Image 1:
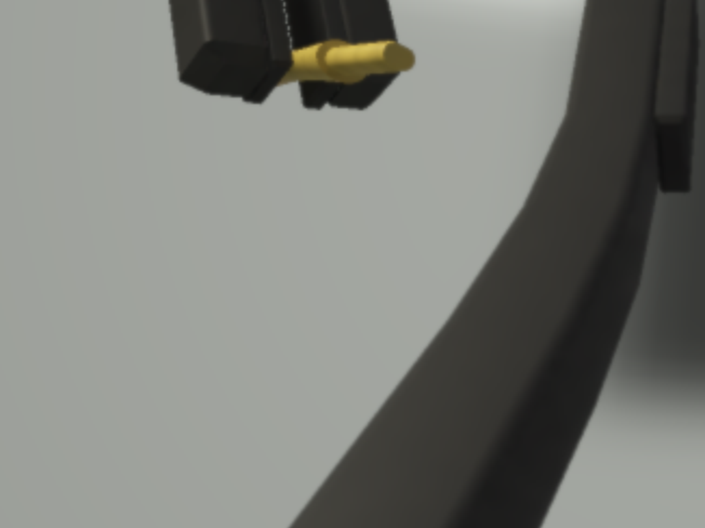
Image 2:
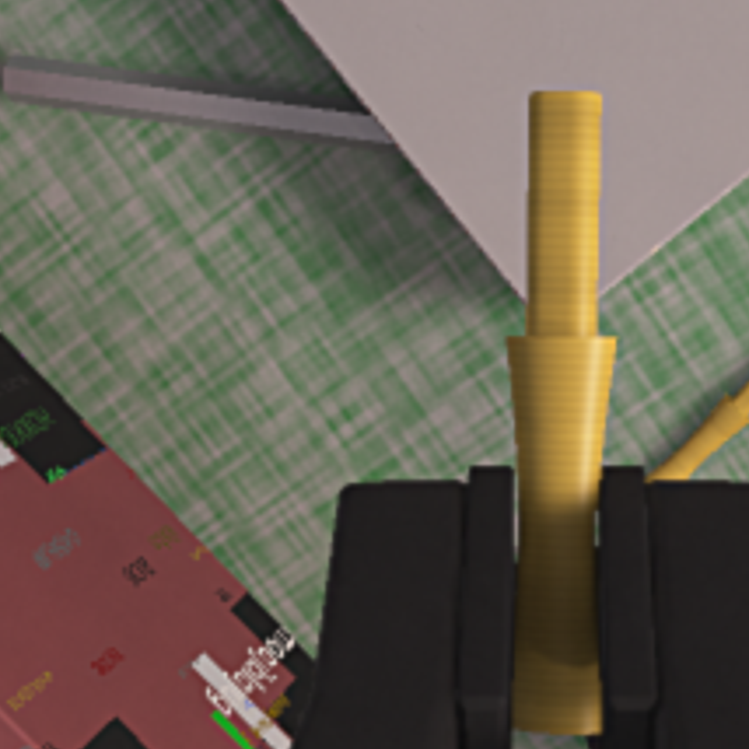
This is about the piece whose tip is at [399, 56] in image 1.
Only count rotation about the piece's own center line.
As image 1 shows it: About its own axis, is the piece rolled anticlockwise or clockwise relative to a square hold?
clockwise
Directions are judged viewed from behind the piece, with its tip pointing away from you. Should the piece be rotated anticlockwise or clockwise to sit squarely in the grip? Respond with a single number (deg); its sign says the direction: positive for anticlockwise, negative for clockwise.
-18
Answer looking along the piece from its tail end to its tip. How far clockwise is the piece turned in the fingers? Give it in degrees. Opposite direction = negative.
-18
